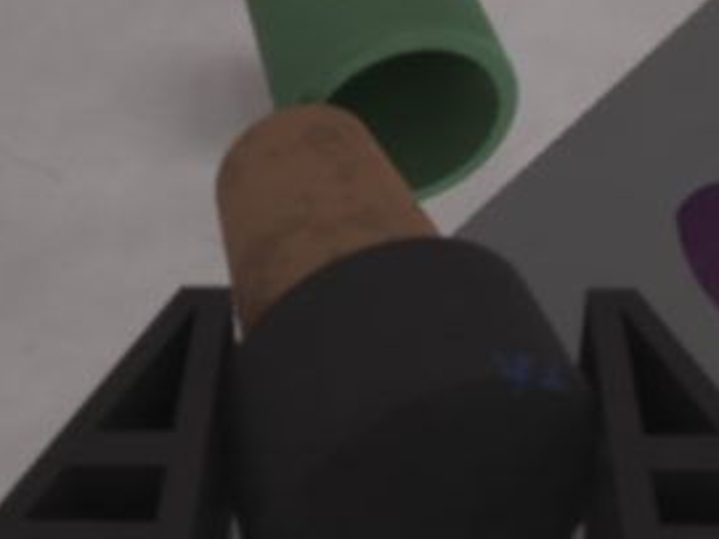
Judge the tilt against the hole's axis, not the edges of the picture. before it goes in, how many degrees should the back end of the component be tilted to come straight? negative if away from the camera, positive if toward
-7°
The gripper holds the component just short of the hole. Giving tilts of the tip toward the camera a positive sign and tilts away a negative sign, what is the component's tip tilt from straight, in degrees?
-7°
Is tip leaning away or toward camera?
away
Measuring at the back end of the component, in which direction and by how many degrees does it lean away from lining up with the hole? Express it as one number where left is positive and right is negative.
-6°
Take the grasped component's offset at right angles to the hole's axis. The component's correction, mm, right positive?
10.6 mm
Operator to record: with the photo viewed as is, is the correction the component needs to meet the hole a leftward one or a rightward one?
Rightward
